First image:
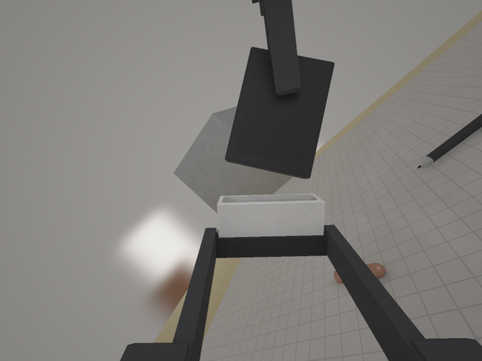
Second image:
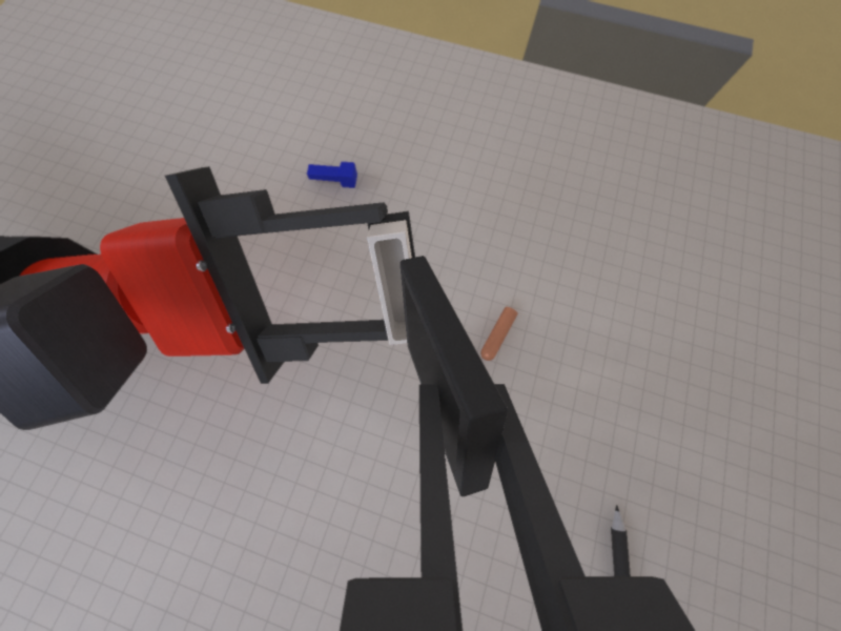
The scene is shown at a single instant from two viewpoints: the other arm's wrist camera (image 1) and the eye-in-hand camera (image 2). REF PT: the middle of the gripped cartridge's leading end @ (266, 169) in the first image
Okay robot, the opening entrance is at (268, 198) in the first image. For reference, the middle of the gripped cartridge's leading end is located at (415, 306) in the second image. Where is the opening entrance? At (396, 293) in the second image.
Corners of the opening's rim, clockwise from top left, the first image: (223, 196), (311, 194), (319, 200), (221, 202)
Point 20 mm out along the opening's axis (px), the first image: (268, 159)
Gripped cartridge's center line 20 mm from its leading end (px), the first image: (274, 133)
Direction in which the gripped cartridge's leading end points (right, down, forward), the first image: [-0.22, 0.97, -0.05]
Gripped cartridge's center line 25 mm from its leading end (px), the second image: (435, 354)
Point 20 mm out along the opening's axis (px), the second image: (395, 317)
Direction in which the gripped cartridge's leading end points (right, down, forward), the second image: [-0.27, -0.65, 0.71]
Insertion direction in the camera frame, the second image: [-0.02, -0.49, 0.87]
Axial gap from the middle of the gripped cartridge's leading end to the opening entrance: 14 mm
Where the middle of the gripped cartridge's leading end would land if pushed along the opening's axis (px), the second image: (414, 290)
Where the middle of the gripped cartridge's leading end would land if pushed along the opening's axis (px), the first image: (266, 194)
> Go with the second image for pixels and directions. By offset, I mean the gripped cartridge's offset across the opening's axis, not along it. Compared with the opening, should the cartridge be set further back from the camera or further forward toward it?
Further back
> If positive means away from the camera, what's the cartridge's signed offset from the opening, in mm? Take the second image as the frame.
-1 mm
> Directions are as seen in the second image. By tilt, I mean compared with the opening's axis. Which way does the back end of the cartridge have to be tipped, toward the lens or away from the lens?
Toward the lens
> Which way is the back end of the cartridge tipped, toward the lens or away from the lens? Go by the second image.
Away from the lens
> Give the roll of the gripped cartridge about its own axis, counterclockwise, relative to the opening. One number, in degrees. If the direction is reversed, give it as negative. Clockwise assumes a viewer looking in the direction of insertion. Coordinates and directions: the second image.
-3
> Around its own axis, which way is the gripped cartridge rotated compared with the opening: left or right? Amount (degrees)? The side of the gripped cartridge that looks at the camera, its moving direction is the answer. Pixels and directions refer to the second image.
Right, 3°
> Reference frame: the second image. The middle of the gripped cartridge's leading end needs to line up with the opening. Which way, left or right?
Left
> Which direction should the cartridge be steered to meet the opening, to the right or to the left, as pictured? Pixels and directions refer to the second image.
It should be steered to the left.
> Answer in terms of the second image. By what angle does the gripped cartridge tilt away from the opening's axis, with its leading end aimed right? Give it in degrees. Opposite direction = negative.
-15
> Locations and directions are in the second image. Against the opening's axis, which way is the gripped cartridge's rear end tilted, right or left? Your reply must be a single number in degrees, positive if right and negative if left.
15
